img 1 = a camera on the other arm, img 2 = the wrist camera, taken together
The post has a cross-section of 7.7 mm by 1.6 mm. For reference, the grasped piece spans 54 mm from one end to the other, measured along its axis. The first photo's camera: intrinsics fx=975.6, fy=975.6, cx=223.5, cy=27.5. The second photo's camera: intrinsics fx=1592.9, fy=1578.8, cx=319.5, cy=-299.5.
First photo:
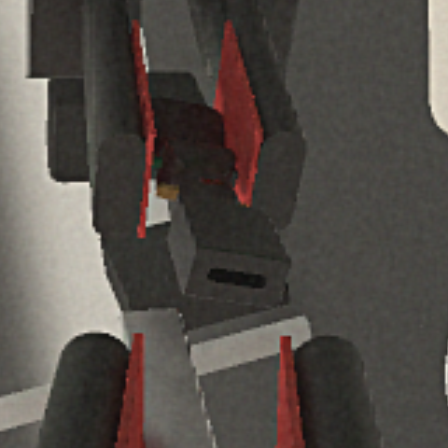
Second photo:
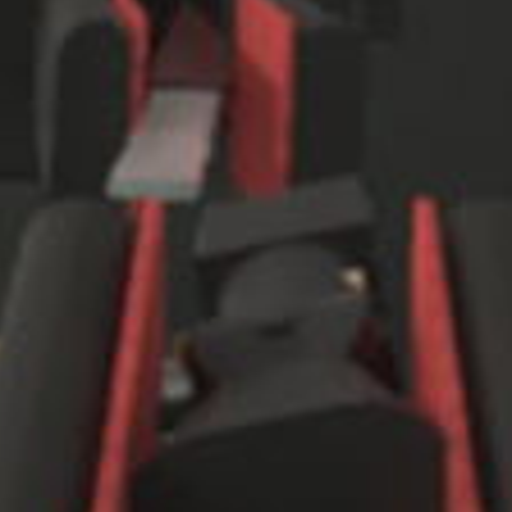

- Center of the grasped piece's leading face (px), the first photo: (237, 278)
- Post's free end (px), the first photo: (150, 315)
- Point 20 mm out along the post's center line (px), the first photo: (134, 241)
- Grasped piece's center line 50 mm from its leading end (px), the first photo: (182, 138)
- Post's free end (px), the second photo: (153, 189)
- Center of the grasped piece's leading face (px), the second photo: (290, 233)
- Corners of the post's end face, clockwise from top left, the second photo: (108, 178), (198, 181), (197, 200), (107, 196)
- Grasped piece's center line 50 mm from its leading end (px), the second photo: (290, 492)
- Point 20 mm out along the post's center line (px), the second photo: (129, 255)
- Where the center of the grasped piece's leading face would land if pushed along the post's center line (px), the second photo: (290, 222)
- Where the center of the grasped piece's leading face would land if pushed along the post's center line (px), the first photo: (242, 291)
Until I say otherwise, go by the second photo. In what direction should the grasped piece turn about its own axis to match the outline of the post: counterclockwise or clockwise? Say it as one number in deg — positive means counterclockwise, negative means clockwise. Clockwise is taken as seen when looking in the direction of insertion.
-14
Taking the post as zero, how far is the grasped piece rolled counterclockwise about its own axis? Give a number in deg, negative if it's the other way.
14
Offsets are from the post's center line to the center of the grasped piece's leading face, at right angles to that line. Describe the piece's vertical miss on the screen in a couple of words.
Too far down
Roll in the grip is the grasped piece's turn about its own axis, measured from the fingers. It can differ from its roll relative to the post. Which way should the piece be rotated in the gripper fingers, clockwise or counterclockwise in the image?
Clockwise
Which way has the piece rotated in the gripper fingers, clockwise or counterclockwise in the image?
Counterclockwise
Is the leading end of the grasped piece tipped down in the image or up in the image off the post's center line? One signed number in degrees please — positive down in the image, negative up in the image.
0
